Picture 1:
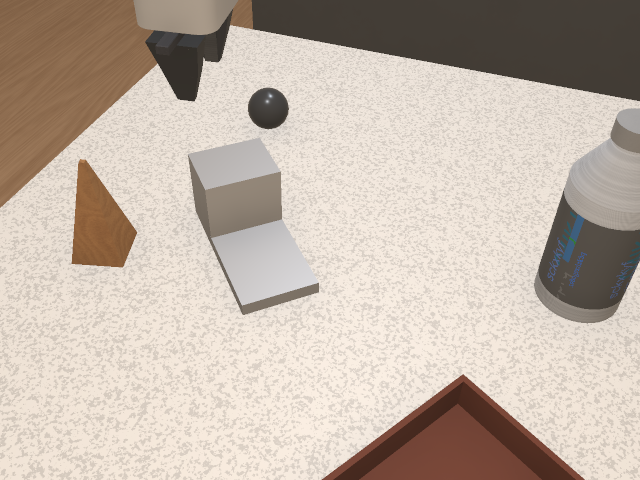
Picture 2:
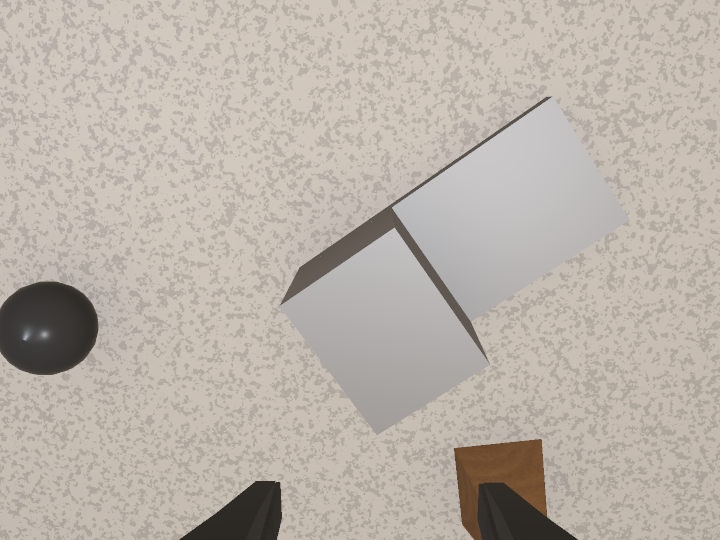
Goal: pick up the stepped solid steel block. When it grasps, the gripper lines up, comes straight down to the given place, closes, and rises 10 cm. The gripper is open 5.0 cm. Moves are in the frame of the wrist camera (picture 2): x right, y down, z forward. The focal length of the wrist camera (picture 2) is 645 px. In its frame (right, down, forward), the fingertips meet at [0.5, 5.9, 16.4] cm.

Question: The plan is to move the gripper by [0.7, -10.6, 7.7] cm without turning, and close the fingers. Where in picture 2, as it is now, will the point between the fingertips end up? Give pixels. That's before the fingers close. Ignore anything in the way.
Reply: [392, 144]

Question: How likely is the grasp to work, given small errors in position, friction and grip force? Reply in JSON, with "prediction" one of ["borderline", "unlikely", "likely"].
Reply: {"prediction": "unlikely"}

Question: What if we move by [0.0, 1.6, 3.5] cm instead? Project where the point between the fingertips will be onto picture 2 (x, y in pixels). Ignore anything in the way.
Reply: [375, 511]

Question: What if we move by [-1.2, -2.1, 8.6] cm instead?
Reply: [342, 367]
